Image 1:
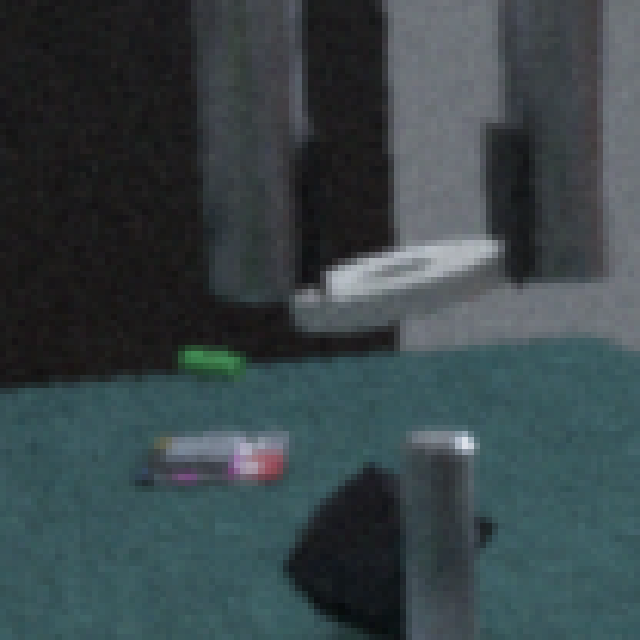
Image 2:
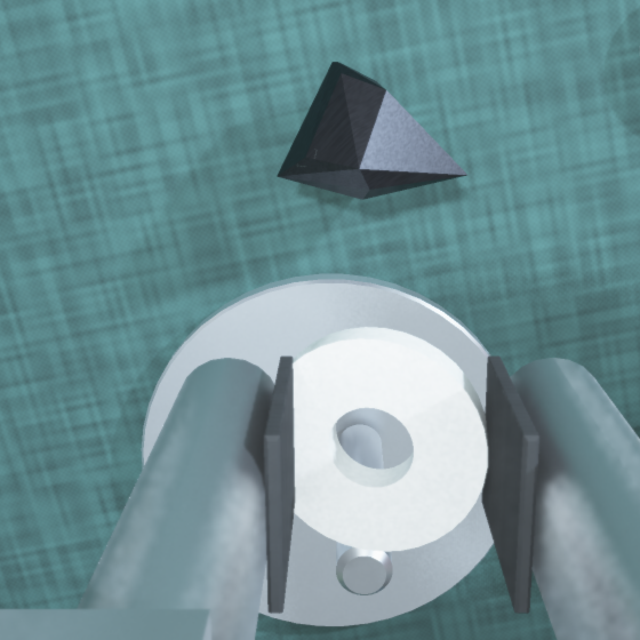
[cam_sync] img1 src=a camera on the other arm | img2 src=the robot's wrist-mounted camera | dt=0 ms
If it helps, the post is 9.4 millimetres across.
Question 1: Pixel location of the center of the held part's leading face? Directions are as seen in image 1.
(403, 301)
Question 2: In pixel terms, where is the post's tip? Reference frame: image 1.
(435, 437)
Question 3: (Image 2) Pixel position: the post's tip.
(364, 575)
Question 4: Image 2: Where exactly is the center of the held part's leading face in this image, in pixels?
(376, 431)
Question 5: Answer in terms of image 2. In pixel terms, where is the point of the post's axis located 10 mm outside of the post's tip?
(366, 620)
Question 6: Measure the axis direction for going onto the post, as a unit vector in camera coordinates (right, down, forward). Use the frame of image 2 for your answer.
[0.00, -0.20, 0.98]
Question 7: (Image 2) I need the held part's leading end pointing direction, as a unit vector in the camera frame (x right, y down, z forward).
[0.20, -0.19, 0.96]
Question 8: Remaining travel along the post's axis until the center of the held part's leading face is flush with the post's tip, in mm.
12.6 mm
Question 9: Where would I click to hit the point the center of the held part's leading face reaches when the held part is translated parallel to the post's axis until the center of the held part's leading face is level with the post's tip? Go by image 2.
(373, 390)
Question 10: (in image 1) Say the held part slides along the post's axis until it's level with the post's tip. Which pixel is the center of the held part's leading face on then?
(407, 389)
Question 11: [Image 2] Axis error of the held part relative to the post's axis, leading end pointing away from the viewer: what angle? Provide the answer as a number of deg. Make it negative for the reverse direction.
1
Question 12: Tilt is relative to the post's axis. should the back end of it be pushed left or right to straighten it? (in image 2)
right
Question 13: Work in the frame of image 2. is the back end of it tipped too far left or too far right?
left
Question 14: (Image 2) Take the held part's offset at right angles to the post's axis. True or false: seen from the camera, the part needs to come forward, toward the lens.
False
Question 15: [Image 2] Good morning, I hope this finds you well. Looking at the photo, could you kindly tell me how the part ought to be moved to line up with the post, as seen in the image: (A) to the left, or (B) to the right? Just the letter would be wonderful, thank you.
A
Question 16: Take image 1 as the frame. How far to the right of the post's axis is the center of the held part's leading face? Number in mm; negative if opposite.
-3.6
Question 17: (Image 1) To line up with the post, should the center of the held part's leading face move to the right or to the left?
Right
